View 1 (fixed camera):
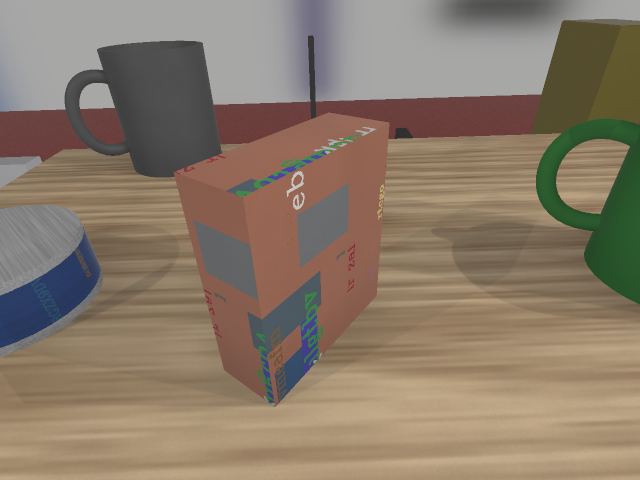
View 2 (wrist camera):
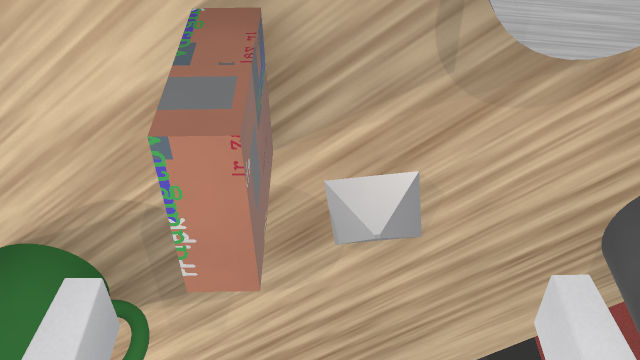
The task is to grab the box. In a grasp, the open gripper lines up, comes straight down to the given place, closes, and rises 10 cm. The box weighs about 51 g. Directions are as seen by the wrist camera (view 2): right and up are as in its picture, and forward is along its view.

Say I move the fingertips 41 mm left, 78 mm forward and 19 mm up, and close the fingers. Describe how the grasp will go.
The fingers miss it, and close on air.

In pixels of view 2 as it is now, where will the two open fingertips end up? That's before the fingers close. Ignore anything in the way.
(68, 196) and (331, 194)

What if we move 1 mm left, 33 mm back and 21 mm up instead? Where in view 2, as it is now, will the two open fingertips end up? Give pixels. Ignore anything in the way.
(27, 208) and (618, 203)

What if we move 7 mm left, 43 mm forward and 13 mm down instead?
(140, 319) and (458, 317)

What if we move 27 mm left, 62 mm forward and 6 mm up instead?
(93, 242) and (379, 240)

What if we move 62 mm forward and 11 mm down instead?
(181, 297) and (467, 295)

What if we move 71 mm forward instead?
(188, 257) and (460, 256)
